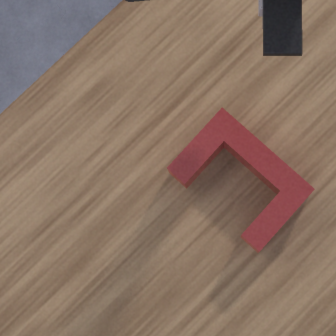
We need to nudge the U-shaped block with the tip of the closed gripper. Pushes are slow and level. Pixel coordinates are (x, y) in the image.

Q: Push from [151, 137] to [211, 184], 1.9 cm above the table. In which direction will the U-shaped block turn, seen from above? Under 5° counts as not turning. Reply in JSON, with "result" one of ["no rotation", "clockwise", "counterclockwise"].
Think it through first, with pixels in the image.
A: In the image, it goes mostly right.
The center of mass is at [246, 174].
The push's line passes below the center of mass.
Pushing right, below the center of mass, turns it counterclockwise.
Answer: {"result": "counterclockwise"}
